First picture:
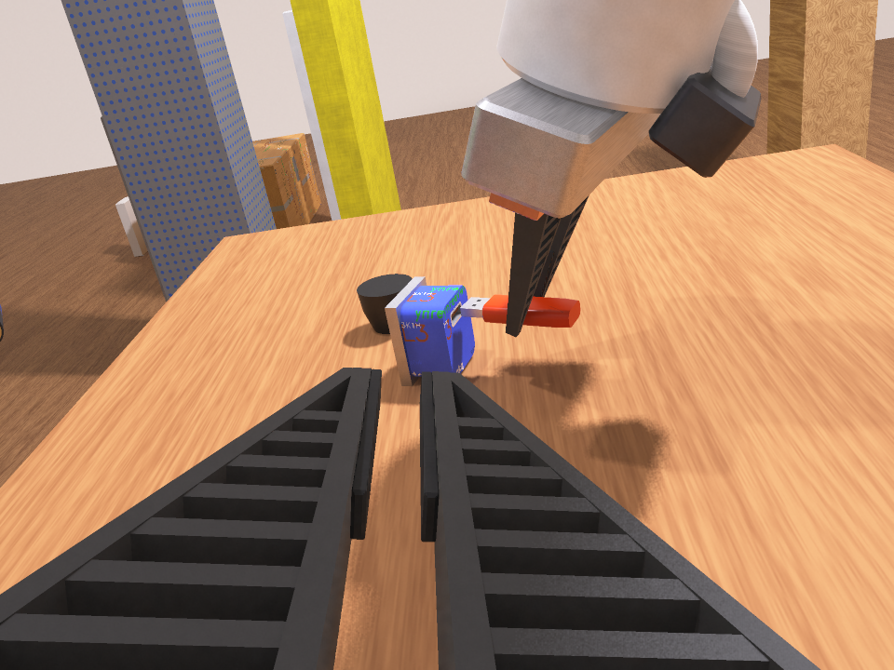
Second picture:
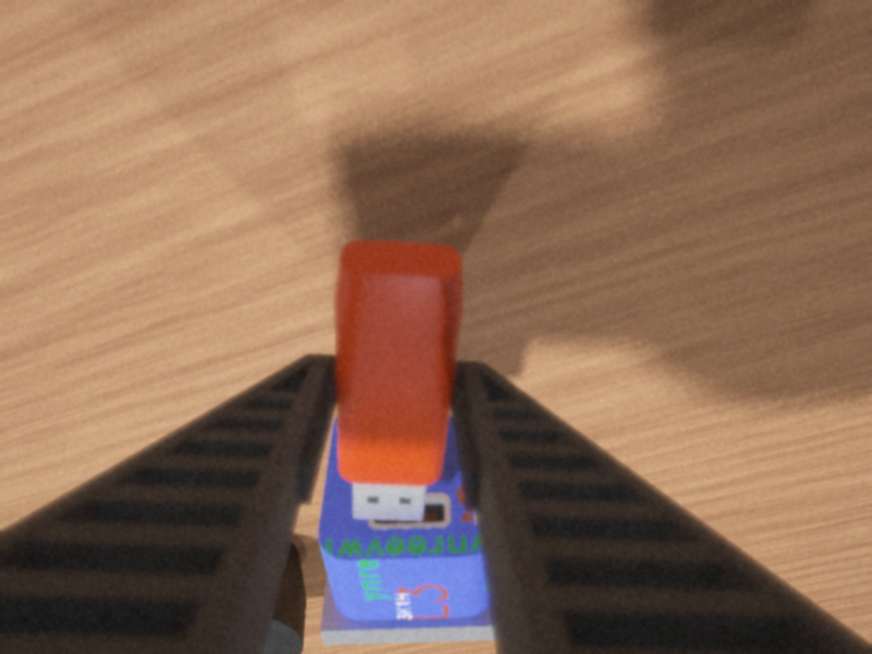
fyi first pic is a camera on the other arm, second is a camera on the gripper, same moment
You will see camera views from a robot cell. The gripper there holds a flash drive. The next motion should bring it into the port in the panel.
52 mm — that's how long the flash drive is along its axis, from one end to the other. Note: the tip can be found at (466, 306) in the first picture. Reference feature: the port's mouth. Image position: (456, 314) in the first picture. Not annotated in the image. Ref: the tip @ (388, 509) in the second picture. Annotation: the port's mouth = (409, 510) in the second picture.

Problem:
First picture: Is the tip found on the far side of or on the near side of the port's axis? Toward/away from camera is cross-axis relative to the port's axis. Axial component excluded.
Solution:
Far side
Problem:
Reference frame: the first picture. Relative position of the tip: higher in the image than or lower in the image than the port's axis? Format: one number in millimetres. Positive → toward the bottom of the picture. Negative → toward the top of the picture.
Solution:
-3.6
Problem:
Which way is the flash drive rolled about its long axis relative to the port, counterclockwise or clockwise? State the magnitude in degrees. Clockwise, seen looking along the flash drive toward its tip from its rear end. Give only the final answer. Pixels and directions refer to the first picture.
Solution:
0 degrees
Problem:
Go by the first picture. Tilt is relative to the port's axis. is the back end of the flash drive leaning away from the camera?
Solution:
no
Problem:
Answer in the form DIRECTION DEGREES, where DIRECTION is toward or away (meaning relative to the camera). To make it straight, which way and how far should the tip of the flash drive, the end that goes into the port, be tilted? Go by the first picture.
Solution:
toward 6
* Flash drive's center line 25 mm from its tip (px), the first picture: (516, 309)
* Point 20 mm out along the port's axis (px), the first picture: (497, 314)
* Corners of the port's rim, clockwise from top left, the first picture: (460, 303), (461, 313), (452, 325), (450, 315)
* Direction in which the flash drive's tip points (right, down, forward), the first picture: [-0.88, -0.08, 0.47]
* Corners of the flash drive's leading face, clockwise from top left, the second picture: (355, 497), (422, 500), (422, 521), (352, 519)
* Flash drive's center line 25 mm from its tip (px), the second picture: (393, 409)
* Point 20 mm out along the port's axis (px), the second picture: (402, 437)
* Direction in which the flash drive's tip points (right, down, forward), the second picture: [-0.08, 0.77, 0.63]
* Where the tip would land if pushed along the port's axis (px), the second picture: (390, 522)
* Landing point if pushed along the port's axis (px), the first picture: (458, 306)
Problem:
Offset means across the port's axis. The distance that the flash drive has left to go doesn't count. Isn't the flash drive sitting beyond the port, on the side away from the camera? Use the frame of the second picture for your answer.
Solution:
No
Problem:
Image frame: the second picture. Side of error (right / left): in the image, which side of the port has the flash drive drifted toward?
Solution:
Left
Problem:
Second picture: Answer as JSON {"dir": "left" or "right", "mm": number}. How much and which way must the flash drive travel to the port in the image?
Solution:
{"dir": "right", "mm": 3.7}
